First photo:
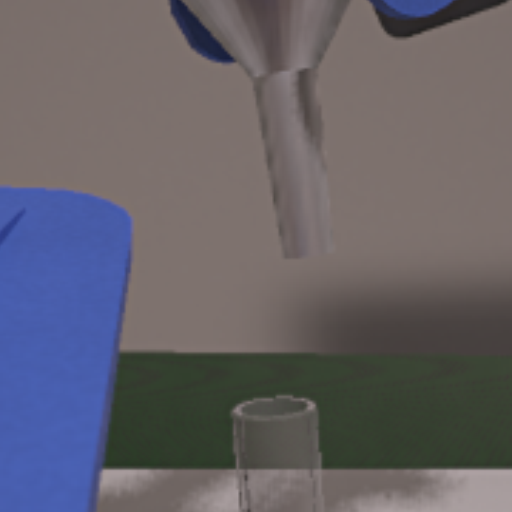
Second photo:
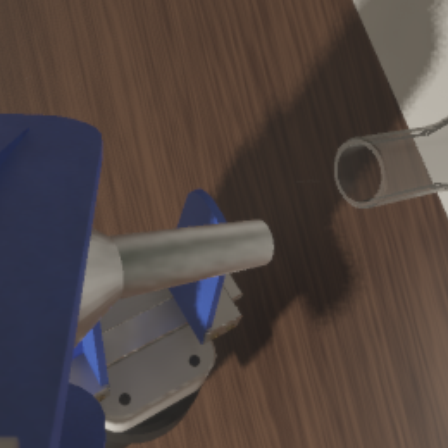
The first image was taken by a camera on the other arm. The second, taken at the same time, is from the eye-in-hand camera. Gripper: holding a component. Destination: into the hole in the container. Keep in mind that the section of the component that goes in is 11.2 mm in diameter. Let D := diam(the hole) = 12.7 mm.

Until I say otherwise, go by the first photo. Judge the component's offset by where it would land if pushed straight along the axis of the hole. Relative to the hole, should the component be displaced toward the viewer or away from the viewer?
Away from the viewer

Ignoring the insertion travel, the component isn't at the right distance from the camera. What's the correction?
Move it farther from the camera.

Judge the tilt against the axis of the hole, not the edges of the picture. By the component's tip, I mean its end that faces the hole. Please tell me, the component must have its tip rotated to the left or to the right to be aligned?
To the left.

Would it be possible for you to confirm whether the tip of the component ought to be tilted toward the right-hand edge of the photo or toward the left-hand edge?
It ought to be tilted toward the left-hand edge.

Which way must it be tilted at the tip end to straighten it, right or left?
left

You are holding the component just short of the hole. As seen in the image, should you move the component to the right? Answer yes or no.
No
